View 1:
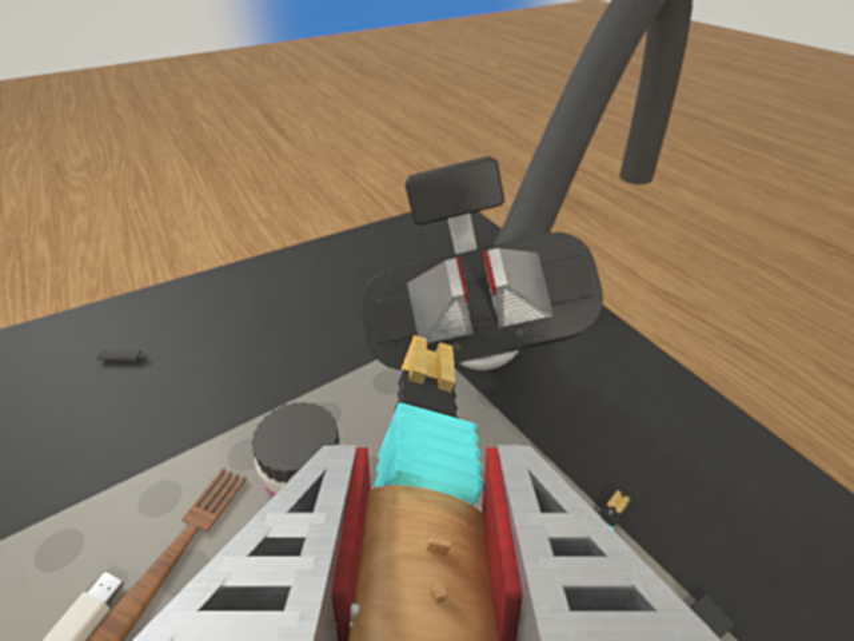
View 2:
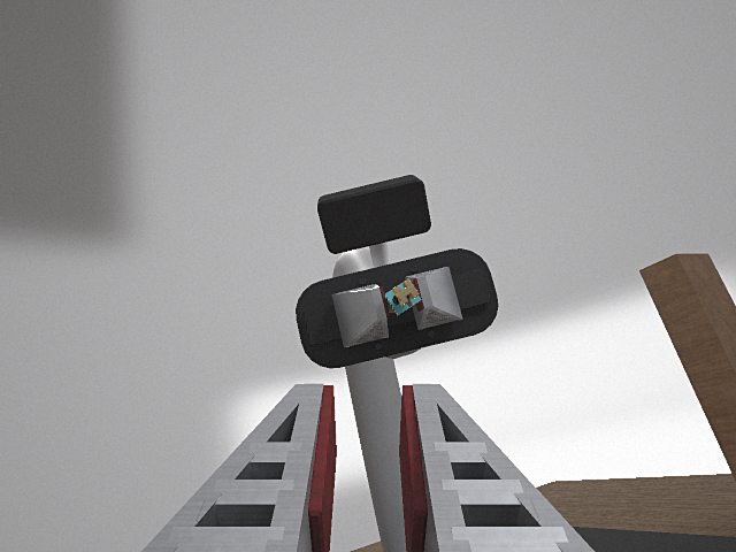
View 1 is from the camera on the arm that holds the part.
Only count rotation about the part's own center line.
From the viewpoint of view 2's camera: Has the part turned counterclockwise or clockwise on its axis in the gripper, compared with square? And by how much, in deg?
counterclockwise, 19 degrees
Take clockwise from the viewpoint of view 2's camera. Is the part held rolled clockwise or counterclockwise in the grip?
counterclockwise
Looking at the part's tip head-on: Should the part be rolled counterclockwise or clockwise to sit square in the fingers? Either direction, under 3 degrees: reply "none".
clockwise
